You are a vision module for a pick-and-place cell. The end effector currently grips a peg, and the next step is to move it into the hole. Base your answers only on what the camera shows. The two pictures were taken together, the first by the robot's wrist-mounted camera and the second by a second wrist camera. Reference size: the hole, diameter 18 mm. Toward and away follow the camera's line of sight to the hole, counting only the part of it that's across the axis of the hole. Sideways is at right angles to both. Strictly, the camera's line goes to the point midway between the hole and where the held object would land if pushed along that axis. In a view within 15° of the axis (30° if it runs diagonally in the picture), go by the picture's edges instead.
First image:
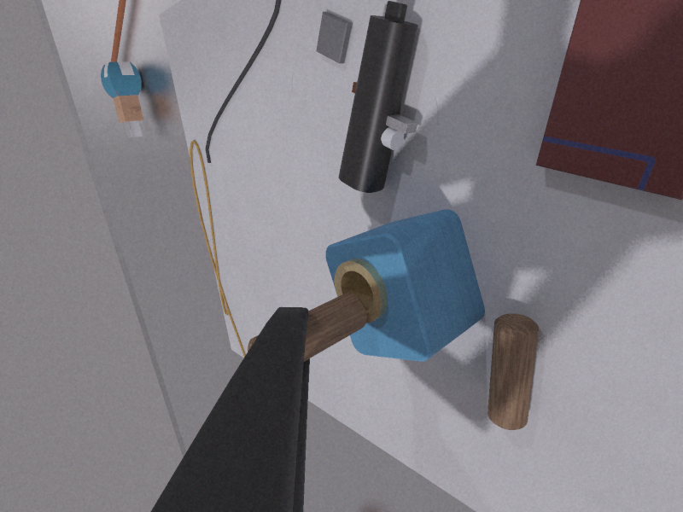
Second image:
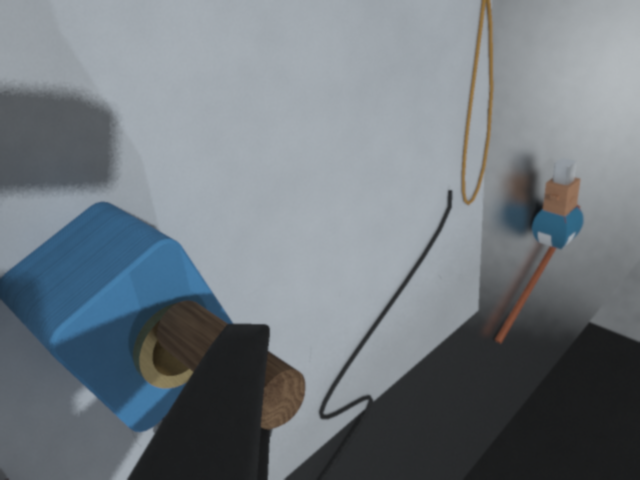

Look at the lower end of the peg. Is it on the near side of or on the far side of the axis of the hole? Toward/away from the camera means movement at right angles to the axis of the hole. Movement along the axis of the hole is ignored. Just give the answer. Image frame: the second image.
Near side

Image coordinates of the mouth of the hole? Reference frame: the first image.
(356, 292)

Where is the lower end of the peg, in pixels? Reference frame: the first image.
(355, 309)

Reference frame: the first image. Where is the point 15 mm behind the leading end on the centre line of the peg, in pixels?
(327, 324)

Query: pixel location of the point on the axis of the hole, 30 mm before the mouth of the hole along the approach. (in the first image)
(296, 322)

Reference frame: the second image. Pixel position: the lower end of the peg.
(178, 324)

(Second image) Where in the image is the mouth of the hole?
(180, 347)

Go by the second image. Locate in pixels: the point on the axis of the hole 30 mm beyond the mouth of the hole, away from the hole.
(242, 397)

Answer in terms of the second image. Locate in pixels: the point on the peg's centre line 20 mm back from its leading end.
(219, 354)

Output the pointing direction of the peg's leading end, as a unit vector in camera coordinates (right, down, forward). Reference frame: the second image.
[-0.69, -0.32, 0.65]

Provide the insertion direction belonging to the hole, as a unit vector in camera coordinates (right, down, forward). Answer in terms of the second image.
[-0.69, -0.32, 0.65]

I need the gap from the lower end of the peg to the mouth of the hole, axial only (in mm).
0.2 mm

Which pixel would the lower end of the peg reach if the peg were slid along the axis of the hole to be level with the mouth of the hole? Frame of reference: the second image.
(178, 323)

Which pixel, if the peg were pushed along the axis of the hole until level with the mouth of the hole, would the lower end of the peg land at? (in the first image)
(355, 309)
